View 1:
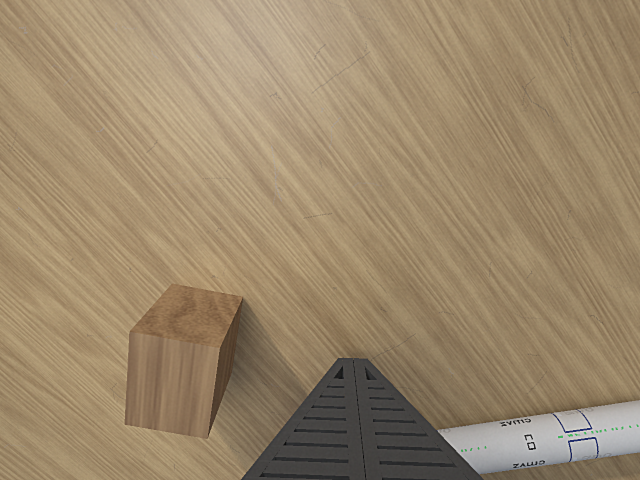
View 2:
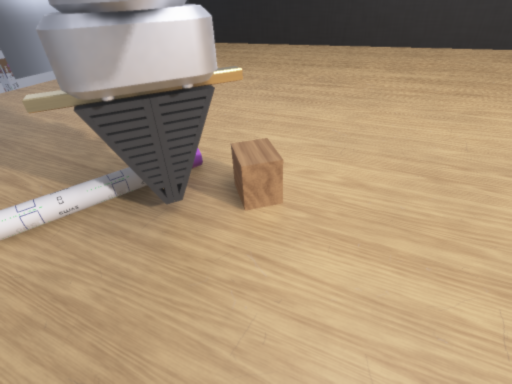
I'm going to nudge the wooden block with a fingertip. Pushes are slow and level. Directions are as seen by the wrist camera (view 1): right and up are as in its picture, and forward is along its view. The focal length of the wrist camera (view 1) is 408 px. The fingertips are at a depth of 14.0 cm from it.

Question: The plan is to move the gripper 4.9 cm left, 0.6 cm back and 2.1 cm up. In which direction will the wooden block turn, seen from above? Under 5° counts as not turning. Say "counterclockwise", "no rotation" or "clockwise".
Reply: counterclockwise

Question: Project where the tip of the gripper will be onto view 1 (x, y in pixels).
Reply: (205, 315)

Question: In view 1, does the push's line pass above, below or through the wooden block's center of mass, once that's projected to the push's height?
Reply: Above it
